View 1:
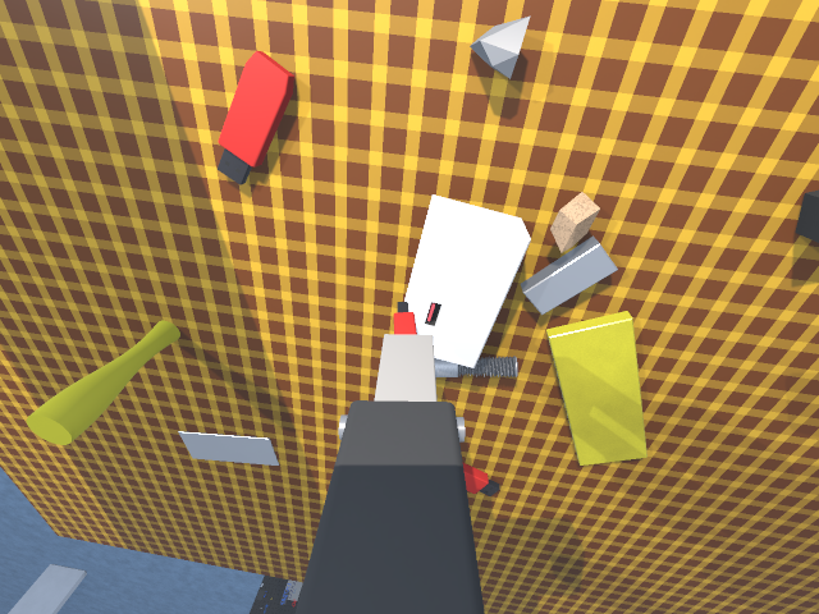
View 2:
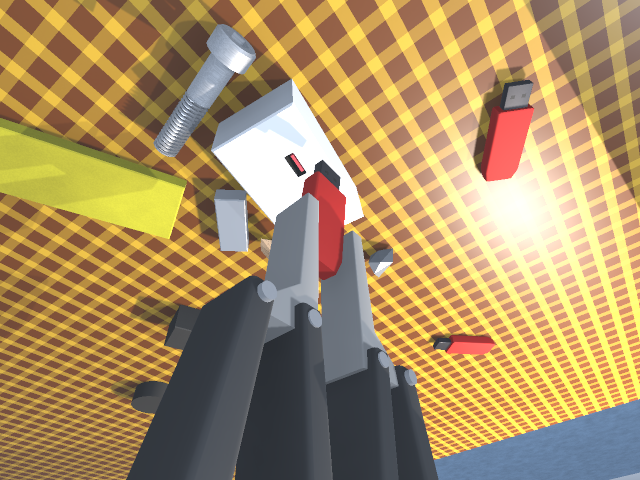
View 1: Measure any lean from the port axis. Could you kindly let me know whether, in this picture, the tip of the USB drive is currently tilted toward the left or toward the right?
The tip is tilted toward the left.

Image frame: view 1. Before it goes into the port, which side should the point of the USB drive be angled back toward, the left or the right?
It should be angled back toward the right.

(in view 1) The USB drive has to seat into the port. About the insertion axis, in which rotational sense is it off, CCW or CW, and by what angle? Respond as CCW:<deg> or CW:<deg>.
CCW:13

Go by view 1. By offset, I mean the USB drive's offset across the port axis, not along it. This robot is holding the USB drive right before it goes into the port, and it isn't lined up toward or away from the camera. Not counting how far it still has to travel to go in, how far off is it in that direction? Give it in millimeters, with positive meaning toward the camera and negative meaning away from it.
+4.9 mm

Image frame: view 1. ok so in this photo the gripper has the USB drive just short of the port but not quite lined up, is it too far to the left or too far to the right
too far to the left

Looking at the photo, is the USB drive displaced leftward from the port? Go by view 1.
Yes

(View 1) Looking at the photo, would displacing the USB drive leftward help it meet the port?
No
